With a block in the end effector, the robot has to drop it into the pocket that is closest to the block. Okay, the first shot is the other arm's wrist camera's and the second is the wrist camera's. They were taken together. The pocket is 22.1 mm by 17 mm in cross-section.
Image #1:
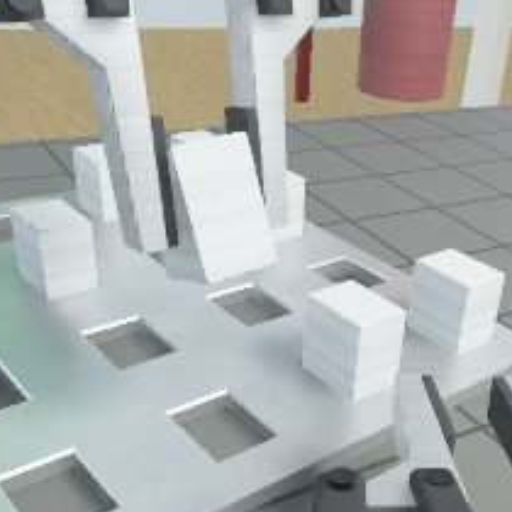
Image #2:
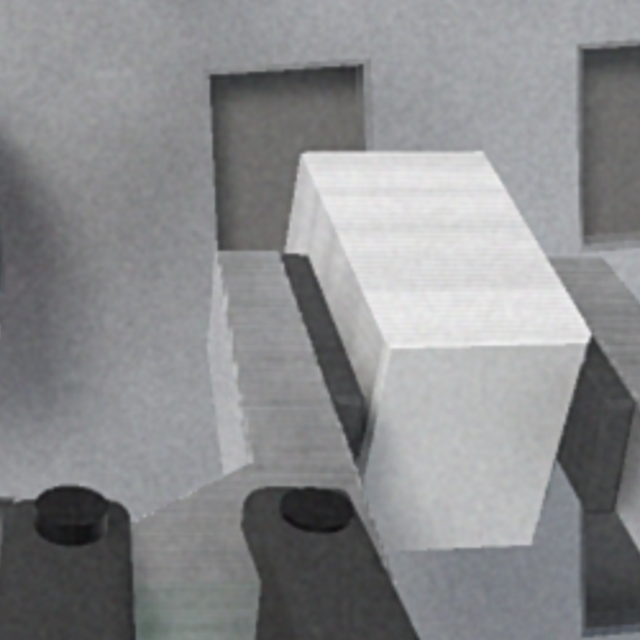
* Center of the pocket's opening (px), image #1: [222, 423]
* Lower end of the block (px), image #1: [222, 272]
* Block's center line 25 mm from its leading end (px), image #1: [190, 154]
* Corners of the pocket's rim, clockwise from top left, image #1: [168, 413], [226, 390], [278, 433], [218, 460]
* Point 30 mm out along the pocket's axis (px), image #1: [222, 315]
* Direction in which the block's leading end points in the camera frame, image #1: [0.21, 0.93, 0.30]
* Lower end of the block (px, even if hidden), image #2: [371, 252]
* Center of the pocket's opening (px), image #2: [291, 170]
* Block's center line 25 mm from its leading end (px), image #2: [455, 432]
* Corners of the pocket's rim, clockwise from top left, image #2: [209, 75], [364, 65], [370, 262], [219, 274]
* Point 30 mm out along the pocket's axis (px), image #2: [347, 227]
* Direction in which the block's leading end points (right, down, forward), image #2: [-0.16, -0.55, 0.82]
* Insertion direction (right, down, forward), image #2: [-0.09, -0.21, 0.97]
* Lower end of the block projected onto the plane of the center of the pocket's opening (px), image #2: [291, 170]
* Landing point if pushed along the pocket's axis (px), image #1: [222, 423]
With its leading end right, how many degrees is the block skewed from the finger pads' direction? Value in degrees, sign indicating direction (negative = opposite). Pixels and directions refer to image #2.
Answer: -5
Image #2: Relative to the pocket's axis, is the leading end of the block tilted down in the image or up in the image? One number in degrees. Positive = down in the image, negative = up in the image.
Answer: -22
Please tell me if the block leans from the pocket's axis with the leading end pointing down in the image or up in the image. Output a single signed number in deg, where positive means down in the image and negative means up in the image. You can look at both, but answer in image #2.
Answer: -22
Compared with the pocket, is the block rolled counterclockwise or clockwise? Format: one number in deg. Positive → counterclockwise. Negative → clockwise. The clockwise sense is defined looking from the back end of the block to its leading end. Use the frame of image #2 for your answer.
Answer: -6
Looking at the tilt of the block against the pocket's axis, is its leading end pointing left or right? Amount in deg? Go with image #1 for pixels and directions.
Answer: Right, 15 degrees
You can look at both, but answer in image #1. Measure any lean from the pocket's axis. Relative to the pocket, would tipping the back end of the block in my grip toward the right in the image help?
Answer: Yes
